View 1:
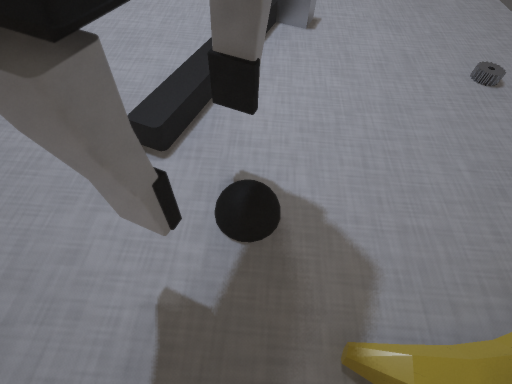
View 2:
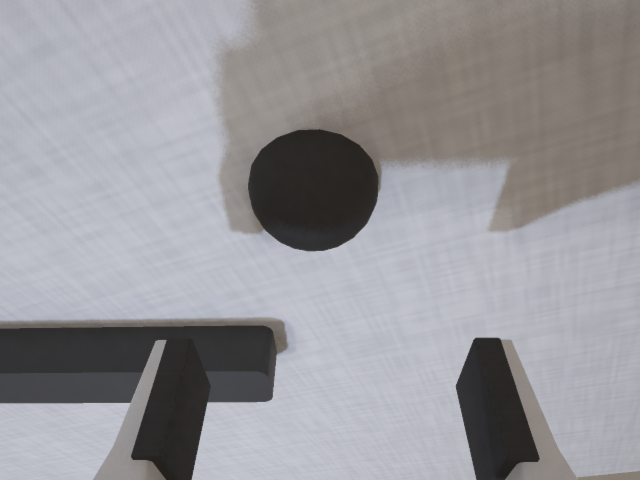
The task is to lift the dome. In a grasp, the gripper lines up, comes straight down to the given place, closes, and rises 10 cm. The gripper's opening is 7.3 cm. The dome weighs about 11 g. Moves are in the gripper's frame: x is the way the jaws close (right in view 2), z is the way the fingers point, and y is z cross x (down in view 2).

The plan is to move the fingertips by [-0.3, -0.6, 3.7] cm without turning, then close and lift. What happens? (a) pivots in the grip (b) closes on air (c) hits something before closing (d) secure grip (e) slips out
e

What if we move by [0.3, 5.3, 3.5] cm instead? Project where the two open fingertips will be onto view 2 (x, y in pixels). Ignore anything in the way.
[252, 354] and [426, 354]

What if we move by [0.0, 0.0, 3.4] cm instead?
[223, 273] and [441, 272]
